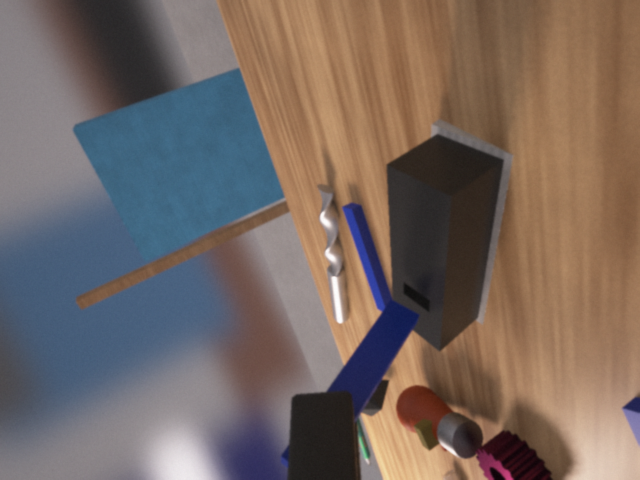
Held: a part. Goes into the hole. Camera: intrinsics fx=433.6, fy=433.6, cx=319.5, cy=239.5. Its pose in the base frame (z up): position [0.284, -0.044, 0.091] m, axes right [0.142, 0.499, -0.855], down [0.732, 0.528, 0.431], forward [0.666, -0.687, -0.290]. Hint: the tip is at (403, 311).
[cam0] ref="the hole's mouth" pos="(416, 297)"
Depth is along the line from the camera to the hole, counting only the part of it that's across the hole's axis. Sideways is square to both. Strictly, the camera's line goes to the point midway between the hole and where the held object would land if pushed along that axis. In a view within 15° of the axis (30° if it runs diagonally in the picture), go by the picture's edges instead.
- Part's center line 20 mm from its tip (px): (374, 356)
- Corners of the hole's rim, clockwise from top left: (403, 281), (429, 300), (429, 312), (403, 293)
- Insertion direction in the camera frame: [0.78, -0.50, 0.38]
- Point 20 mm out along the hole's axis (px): (371, 332)
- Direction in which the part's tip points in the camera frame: [0.56, -0.57, 0.60]
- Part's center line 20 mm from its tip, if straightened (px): (358, 347)
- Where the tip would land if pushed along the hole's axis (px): (413, 303)
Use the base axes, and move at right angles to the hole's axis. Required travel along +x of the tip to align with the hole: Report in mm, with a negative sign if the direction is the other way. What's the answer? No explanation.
-4.2
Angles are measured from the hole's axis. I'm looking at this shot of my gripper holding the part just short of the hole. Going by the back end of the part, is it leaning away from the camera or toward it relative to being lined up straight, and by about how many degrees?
Toward the camera, 12°
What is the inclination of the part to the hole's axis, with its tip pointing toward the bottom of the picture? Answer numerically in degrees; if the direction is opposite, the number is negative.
-14
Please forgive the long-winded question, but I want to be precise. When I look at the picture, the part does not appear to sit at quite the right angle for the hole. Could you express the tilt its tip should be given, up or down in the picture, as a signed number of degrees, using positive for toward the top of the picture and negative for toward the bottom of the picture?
-14°
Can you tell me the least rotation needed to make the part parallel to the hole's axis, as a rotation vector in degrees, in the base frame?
[18, 4, -1]
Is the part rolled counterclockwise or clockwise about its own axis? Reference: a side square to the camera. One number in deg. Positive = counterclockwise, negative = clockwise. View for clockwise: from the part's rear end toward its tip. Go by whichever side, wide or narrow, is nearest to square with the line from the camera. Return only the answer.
9
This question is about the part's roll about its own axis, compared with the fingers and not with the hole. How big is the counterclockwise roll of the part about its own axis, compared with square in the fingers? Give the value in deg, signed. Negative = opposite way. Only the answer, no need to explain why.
-11
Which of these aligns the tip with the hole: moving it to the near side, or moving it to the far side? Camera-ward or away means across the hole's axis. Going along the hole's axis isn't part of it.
Near side
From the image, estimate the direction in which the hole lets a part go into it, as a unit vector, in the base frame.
[0.00, -0.14, -0.99]
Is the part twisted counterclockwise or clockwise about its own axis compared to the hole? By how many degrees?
11° clockwise
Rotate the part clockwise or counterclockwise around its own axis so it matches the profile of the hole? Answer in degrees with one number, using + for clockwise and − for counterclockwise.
-11
